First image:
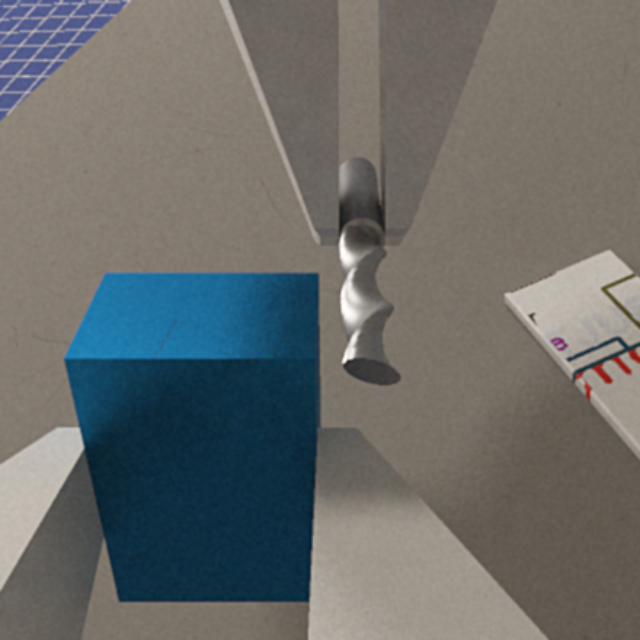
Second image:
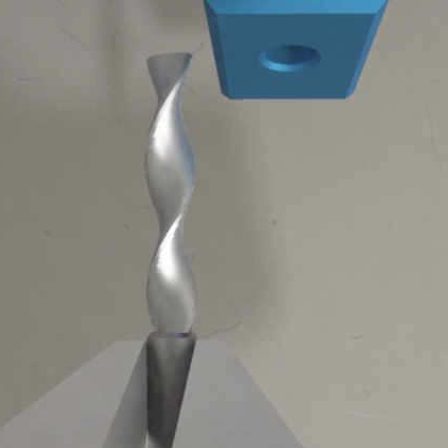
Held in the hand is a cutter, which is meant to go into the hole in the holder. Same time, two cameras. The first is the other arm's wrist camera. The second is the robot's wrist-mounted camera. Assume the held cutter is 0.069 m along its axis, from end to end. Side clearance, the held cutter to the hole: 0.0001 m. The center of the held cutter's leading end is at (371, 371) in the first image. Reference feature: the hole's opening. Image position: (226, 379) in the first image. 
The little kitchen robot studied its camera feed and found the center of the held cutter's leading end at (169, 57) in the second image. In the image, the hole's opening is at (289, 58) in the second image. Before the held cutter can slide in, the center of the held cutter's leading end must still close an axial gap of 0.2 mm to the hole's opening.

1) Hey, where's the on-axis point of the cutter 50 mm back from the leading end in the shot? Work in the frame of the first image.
(359, 213)
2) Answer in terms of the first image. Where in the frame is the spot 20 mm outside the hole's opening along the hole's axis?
(242, 297)
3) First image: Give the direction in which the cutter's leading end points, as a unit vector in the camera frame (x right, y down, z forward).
[0.01, 0.57, -0.82]
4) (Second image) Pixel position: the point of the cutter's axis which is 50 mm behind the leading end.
(173, 415)
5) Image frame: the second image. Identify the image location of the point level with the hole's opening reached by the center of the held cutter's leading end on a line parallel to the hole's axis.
(169, 56)
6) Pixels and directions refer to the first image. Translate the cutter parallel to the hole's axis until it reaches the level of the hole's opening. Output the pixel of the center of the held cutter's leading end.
(372, 372)
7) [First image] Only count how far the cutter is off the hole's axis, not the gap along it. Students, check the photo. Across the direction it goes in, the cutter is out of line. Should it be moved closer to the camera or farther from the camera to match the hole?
Farther
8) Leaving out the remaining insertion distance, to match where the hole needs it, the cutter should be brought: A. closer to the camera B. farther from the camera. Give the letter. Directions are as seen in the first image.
B
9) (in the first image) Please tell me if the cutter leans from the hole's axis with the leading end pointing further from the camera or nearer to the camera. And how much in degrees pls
Nearer, 2 degrees
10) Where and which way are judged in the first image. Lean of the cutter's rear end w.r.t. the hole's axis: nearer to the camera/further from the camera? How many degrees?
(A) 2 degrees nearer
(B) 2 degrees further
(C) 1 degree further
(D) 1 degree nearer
B
